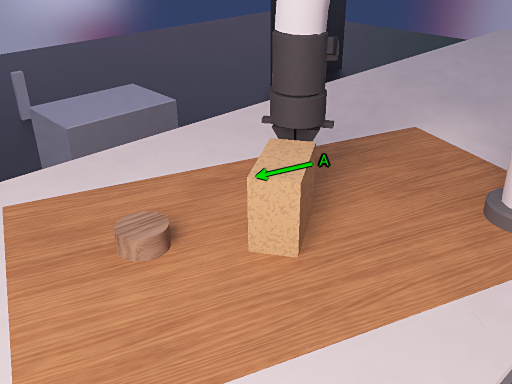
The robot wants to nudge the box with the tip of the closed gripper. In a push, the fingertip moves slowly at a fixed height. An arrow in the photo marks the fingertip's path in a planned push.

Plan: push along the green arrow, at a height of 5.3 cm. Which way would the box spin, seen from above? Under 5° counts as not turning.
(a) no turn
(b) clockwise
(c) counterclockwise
c
